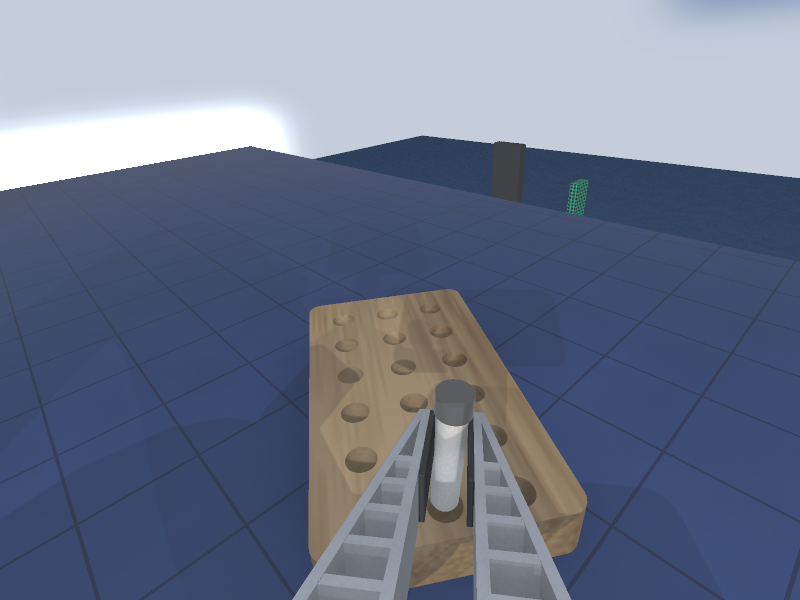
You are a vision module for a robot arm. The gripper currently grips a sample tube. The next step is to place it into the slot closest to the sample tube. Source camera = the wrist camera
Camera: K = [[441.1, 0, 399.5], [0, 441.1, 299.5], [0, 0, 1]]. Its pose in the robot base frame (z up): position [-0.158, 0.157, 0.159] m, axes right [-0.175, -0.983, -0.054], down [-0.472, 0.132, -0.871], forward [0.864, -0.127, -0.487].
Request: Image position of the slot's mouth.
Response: (445, 505)

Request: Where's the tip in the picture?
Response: (444, 499)

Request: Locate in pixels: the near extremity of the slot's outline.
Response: (445, 523)

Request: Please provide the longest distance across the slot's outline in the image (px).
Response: 37 px

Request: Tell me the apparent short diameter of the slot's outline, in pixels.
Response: 33 px

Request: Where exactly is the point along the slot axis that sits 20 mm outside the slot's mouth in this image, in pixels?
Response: (444, 465)

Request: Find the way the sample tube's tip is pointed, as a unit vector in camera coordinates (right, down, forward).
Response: [-0.02, 0.87, 0.49]

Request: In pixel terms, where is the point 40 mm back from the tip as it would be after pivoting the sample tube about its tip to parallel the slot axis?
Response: (443, 411)

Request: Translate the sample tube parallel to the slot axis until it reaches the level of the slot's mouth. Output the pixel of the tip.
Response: (444, 506)

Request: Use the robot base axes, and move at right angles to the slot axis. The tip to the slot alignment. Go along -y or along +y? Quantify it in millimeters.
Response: 0 mm

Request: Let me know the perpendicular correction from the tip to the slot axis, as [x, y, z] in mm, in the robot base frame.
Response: [0.0, -0.3, 0.0]

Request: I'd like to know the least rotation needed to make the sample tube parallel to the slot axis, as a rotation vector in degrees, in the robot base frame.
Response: [-4, 1, 0]

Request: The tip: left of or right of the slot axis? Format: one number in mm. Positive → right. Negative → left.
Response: 0

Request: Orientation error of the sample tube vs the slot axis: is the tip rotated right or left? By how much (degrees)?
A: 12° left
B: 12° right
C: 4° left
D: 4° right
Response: C

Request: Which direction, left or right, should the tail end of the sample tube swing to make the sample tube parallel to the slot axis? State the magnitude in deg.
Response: Left, 4°

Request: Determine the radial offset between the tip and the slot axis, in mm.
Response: 0 mm
